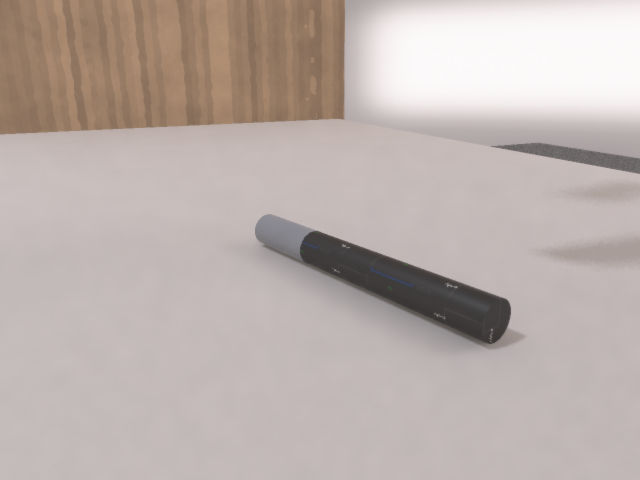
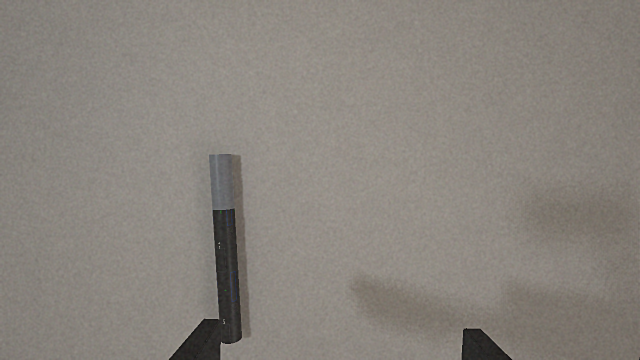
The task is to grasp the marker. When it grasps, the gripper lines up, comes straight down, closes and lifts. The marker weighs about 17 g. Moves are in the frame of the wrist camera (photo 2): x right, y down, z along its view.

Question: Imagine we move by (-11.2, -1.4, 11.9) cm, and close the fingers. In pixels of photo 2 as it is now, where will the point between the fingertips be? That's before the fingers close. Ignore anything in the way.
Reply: (182, 249)

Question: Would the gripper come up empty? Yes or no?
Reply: No
